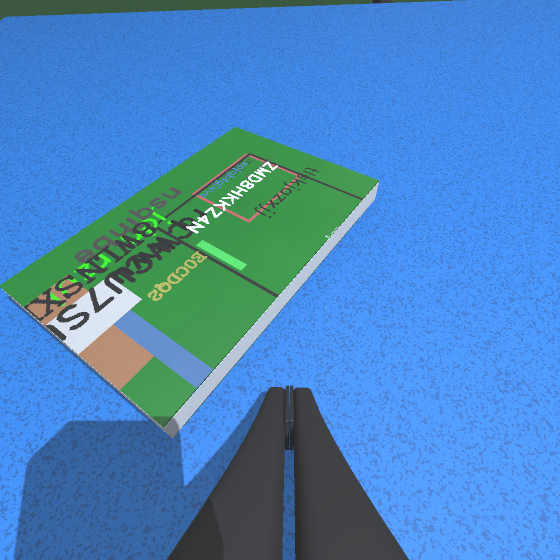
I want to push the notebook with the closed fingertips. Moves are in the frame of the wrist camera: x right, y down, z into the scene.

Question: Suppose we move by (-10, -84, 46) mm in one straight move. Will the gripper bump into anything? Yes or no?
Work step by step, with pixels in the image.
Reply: Path of the gripper's tip: (289, 398) to (266, 191)
Height above the table: 4 mm to 21 mm
After 30 mm, a finger hits the notebook at (261, 313).
Answer: Yes

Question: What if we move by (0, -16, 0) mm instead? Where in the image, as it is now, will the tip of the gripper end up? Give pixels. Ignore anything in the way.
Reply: (289, 353)

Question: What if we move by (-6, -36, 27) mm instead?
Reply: (273, 294)
